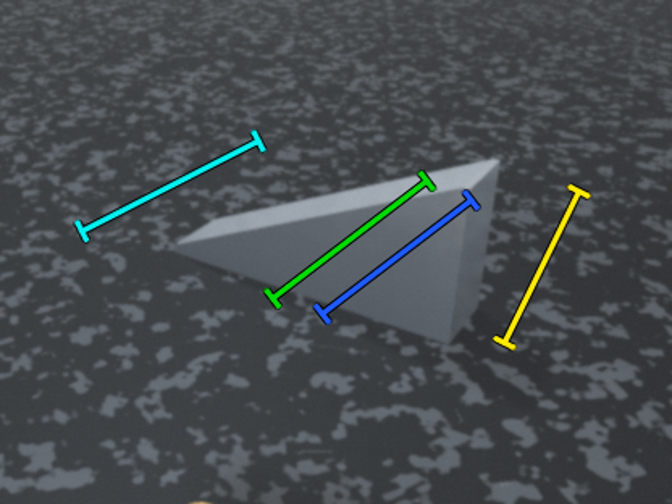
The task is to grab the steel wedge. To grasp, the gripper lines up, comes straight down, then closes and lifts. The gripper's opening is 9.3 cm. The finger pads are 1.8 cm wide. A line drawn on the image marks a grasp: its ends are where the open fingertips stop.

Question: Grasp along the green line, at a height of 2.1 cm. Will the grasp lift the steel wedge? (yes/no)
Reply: yes
